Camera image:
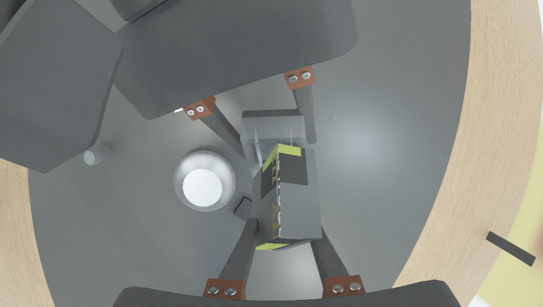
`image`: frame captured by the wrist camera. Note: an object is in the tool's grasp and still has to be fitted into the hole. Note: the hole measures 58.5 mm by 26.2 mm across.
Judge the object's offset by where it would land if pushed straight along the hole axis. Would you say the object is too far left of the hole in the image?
No
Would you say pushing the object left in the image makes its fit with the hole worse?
No
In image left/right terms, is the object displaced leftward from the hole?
No
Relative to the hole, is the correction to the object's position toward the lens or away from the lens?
Away from the lens
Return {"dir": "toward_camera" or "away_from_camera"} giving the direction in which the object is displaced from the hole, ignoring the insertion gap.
{"dir": "toward_camera"}
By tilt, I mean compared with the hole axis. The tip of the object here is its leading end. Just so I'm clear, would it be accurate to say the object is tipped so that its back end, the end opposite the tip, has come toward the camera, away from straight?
Yes
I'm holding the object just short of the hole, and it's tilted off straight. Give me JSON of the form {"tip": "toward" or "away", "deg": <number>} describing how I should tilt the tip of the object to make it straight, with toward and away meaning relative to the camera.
{"tip": "toward", "deg": 2}
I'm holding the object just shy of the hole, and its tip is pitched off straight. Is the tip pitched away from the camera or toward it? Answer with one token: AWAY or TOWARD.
AWAY
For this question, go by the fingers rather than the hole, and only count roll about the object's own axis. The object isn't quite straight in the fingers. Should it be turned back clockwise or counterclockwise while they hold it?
It should be turned back counterclockwise, 23 degrees.
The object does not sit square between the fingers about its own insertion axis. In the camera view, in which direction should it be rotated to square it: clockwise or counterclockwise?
Counterclockwise
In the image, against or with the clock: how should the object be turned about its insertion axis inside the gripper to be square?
against the clock
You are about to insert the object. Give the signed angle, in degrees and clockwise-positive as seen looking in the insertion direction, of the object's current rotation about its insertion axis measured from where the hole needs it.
+23°
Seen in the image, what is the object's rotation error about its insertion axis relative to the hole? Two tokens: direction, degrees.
clockwise 23
